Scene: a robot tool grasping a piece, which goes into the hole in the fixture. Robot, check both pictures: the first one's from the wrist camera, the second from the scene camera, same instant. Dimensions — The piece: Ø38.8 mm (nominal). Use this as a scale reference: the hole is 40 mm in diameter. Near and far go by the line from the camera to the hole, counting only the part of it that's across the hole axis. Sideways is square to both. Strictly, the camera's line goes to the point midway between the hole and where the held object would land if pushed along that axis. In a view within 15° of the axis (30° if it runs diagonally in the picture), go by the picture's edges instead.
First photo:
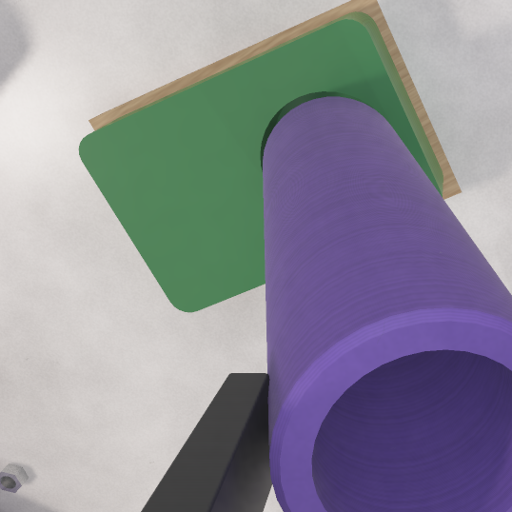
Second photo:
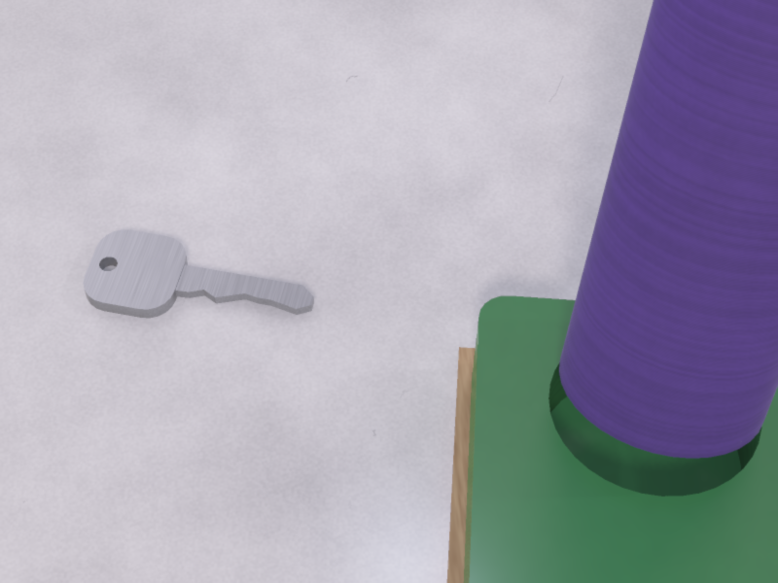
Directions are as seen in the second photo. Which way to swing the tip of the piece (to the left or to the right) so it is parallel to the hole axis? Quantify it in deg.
1° right

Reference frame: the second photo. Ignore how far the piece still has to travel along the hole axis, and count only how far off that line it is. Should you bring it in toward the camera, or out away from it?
In toward the camera

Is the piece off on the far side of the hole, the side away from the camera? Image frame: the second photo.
Yes

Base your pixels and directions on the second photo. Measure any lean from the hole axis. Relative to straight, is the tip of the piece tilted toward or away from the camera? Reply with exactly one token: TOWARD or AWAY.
TOWARD

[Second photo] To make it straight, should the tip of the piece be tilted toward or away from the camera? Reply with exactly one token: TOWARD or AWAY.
AWAY
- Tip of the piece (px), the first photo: [334, 166]
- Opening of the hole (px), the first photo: [331, 162]
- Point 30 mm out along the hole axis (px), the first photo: [313, 195]
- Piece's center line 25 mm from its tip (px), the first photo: [343, 193]
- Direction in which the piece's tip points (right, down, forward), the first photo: [-0.23, -0.37, 0.90]
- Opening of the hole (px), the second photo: [654, 406]
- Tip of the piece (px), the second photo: [661, 385]
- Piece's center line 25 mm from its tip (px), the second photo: [696, 277]
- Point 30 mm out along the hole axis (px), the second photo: [684, 302]
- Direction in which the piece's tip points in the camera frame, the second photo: [-0.12, 0.79, 0.60]
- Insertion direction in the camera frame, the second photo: [-0.02, 0.66, 0.75]
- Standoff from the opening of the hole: 0.5 cm
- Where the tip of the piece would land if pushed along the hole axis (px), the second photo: [657, 399]
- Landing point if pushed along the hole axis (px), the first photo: [336, 162]
